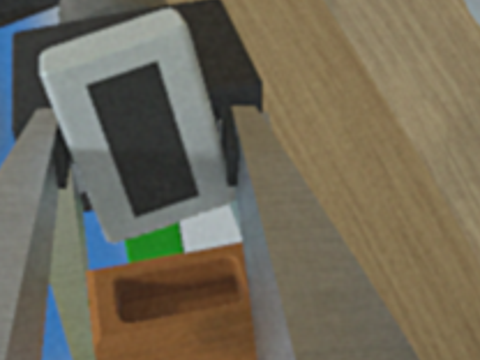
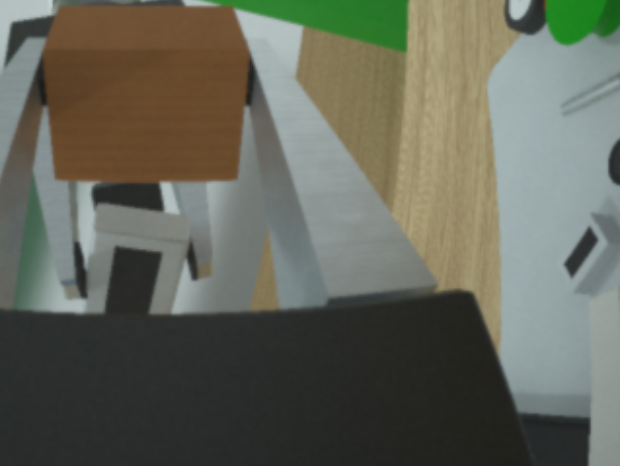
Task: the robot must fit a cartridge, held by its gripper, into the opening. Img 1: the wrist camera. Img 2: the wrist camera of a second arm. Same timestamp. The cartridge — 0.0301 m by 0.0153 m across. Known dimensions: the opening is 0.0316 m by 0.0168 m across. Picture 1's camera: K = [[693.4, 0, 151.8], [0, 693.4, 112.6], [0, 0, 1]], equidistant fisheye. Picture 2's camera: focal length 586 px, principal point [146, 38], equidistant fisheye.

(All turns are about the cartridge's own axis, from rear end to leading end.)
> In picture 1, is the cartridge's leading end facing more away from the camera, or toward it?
away
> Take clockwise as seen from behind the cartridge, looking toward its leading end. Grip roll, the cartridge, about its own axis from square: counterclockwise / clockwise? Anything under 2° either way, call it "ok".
counterclockwise
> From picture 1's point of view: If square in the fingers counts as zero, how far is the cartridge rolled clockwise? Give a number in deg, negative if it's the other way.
-9
